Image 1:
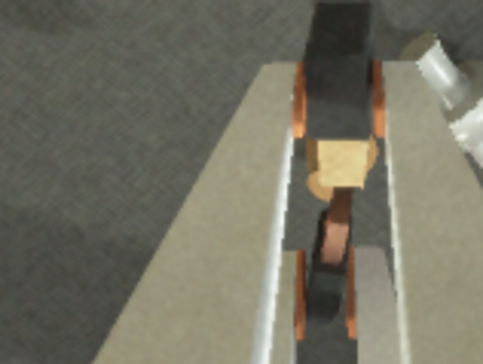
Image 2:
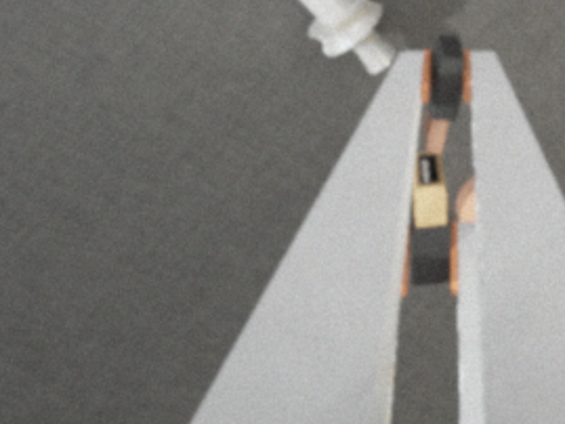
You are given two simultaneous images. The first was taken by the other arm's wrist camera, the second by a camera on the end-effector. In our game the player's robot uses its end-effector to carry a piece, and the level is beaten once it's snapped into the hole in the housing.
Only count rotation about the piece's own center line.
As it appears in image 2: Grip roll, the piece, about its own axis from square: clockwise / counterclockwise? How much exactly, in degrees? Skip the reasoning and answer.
Counterclockwise, 7°
